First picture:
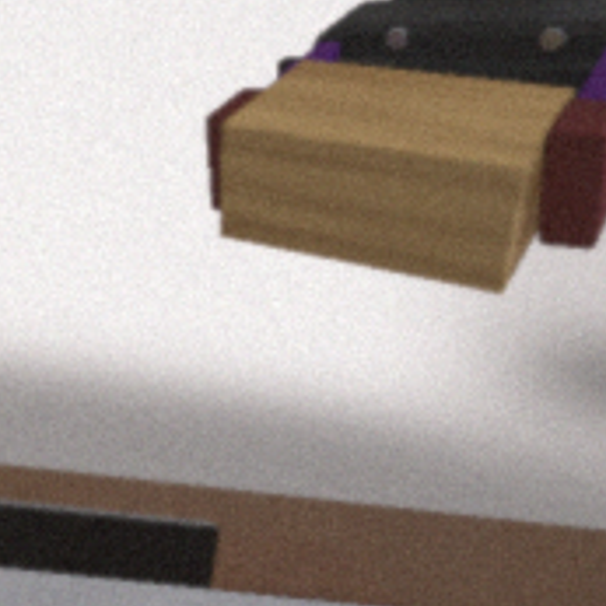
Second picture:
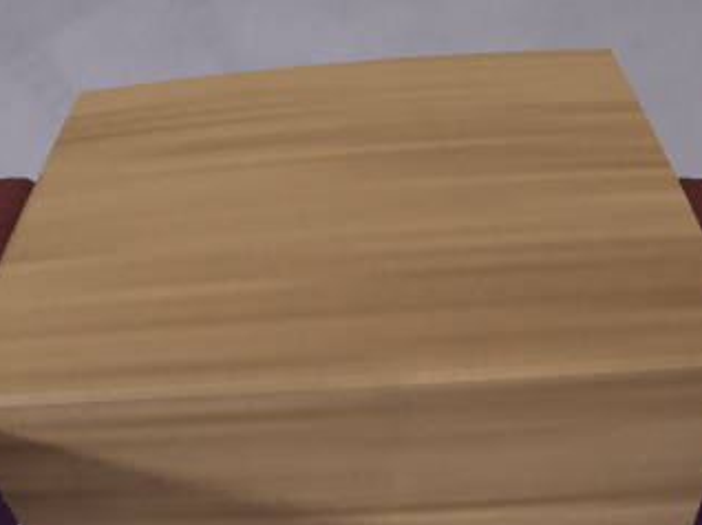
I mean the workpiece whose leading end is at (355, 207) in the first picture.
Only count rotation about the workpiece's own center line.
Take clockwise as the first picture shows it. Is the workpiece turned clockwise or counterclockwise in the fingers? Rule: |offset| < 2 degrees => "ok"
clockwise

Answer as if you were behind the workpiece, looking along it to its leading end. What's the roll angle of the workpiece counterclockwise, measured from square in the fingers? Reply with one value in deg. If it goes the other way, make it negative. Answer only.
5.1

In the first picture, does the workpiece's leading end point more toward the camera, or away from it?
toward

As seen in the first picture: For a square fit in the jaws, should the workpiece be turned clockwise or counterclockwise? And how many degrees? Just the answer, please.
5.1 degrees counterclockwise
